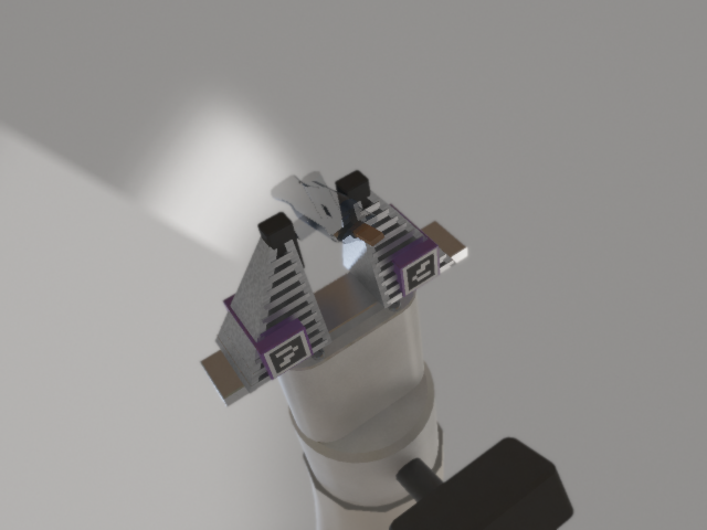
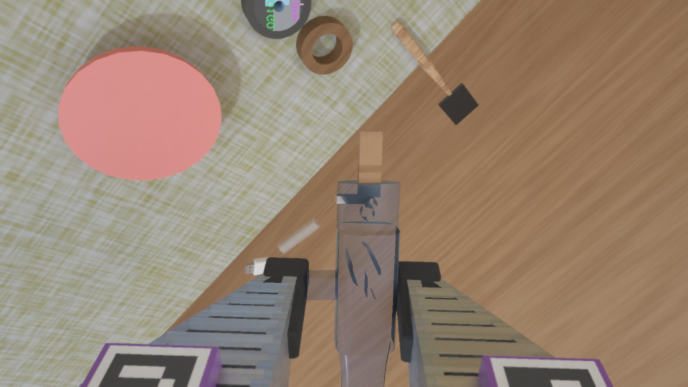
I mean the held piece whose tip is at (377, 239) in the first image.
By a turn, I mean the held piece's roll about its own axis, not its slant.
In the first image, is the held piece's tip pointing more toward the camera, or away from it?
Toward
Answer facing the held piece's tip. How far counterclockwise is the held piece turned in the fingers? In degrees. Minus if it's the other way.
7
